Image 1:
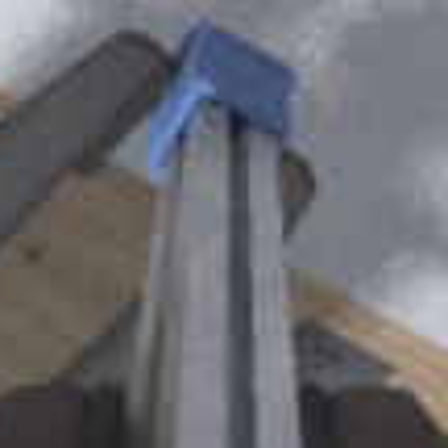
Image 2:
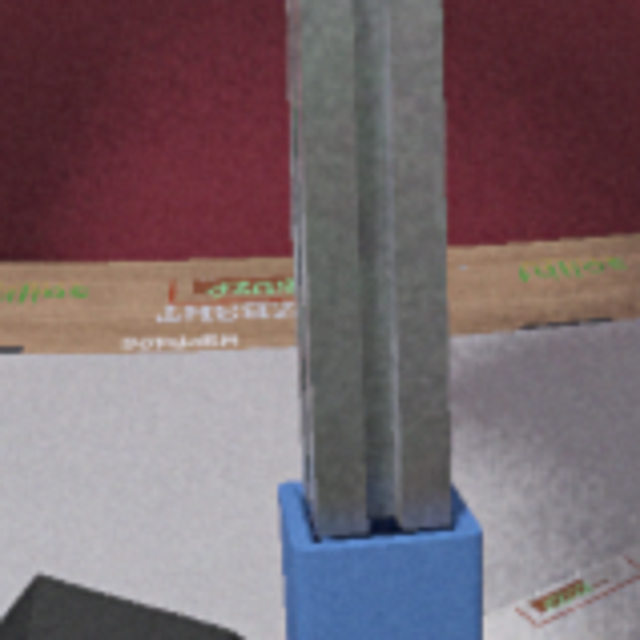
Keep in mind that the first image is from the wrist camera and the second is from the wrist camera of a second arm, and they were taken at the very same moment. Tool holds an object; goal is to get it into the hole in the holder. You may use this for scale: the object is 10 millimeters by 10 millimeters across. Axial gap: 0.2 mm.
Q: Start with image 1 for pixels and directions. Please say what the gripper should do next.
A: It's lined up and straight, so guide it straight in.
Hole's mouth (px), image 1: (218, 150)
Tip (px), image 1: (217, 150)
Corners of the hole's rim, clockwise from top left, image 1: (201, 95), (276, 135), (234, 203), (160, 164)
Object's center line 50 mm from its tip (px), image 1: (211, 345)
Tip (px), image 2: (374, 506)
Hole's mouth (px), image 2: (375, 508)
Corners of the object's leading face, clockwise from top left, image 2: (302, 487), (424, 478), (451, 524), (317, 536)
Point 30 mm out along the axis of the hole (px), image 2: (364, 128)
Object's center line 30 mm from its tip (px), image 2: (363, 126)
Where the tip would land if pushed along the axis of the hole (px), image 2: (374, 508)
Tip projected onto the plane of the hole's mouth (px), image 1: (217, 149)
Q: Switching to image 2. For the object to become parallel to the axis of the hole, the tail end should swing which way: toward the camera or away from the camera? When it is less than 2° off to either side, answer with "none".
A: none
